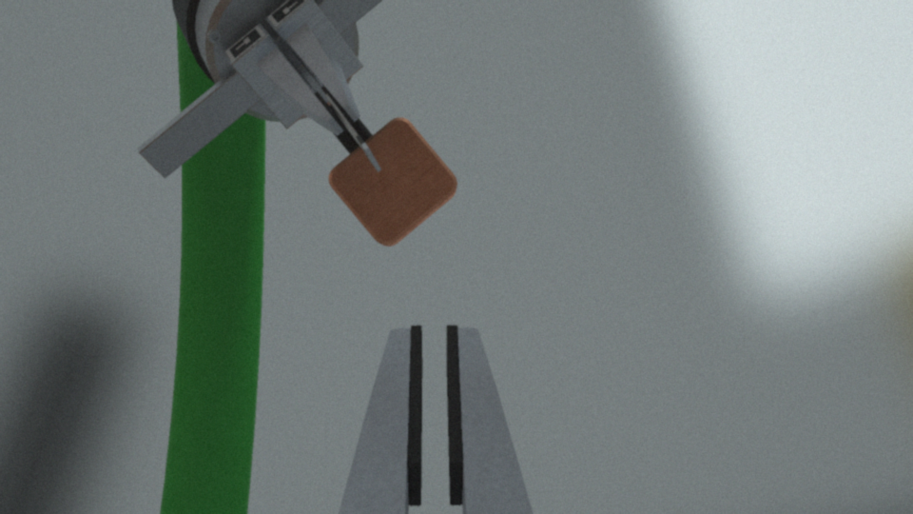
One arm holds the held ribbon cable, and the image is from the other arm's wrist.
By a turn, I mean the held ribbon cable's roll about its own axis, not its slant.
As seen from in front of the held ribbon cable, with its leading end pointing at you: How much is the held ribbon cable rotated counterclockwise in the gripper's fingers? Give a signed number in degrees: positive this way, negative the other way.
-8
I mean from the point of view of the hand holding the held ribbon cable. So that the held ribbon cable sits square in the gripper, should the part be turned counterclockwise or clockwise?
clockwise
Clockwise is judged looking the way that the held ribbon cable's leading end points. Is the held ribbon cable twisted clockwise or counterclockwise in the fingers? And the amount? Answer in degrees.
counterclockwise, 8 degrees
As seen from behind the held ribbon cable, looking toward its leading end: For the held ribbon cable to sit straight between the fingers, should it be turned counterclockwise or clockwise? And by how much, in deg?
clockwise, 8 degrees
